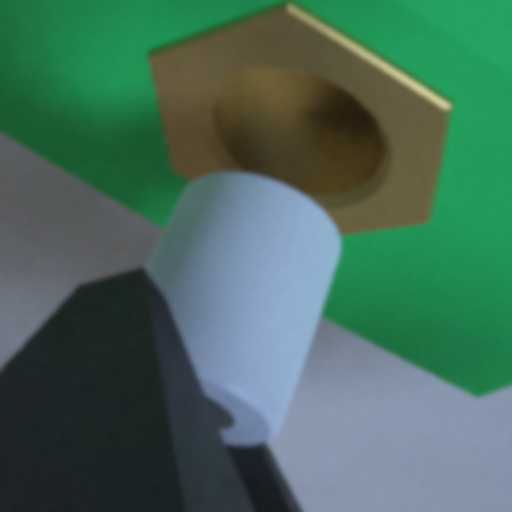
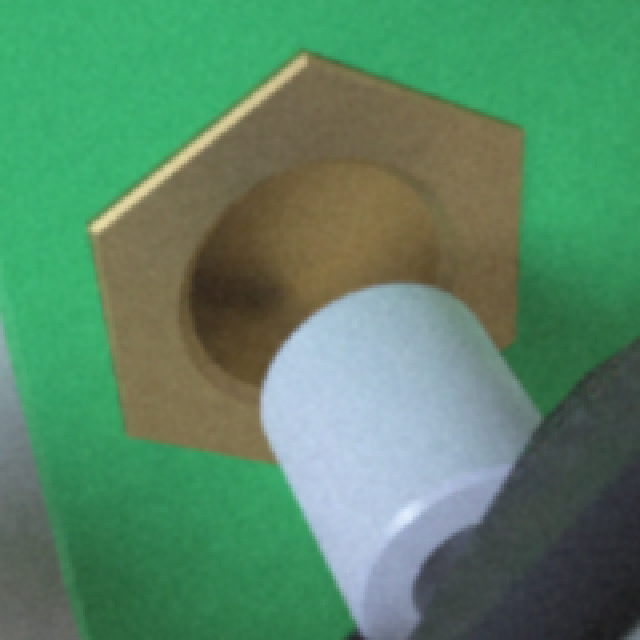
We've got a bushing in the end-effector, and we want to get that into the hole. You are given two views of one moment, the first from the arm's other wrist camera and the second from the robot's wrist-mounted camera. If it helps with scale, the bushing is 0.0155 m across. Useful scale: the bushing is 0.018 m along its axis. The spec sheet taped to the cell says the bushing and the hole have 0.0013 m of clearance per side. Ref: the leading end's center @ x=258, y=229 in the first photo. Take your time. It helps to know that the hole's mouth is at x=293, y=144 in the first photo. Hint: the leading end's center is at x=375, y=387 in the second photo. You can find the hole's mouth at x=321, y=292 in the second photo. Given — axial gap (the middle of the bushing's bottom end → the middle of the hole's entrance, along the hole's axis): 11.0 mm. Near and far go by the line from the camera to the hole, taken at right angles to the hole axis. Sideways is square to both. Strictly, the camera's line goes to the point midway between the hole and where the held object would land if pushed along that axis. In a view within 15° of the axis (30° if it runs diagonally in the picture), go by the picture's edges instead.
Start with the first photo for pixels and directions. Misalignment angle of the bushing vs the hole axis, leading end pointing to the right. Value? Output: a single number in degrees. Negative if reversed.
0
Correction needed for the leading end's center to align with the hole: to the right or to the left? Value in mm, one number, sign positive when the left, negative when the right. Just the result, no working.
0.0
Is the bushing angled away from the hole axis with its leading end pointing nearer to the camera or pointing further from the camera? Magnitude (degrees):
0°
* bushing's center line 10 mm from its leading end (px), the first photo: x=220, y=320
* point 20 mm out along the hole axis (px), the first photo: x=225, y=310
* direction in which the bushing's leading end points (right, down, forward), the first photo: [0.38, -0.67, 0.64]
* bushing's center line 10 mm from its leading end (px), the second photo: x=431, y=485
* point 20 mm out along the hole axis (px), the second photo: x=424, y=474
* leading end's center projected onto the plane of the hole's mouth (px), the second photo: x=322, y=292
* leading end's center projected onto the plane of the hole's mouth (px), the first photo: x=292, y=144
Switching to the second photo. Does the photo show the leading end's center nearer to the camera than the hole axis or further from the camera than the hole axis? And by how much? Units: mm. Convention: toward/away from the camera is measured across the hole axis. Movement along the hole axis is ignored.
0.0 mm
